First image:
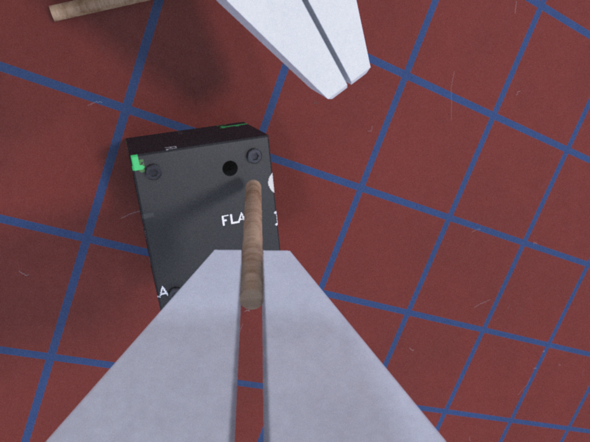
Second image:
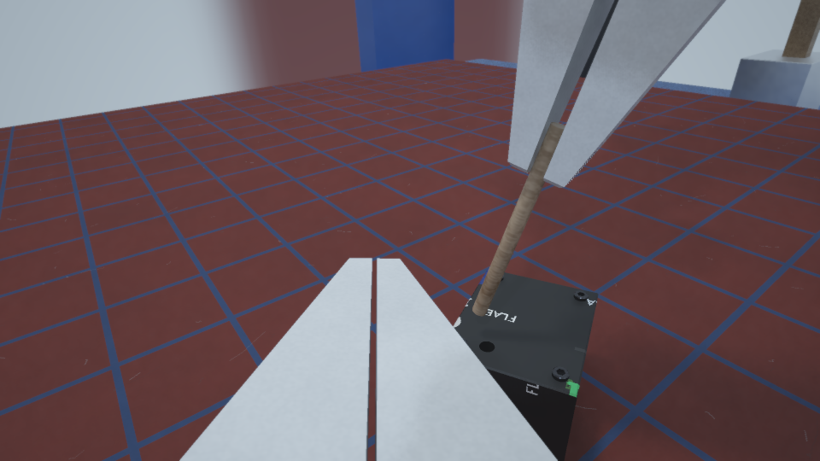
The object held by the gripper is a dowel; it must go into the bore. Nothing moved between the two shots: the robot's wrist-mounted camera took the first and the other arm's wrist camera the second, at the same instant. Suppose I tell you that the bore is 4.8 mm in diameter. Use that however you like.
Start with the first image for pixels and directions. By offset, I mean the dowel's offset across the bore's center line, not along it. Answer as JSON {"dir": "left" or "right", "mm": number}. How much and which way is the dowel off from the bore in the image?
{"dir": "right", "mm": 5}
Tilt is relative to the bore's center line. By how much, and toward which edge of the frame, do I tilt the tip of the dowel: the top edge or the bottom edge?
5° toward the bottom edge
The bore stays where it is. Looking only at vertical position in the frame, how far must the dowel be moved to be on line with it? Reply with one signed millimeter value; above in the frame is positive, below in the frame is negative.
+4 mm
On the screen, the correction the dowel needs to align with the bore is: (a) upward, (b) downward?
(a) upward
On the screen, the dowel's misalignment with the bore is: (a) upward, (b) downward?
(b) downward
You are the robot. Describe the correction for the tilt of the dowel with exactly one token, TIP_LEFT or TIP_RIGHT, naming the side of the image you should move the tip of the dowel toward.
TIP_LEFT
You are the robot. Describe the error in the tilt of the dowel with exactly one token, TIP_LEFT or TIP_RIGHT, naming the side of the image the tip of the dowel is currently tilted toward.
TIP_RIGHT
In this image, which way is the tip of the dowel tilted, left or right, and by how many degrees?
Right, 15 degrees
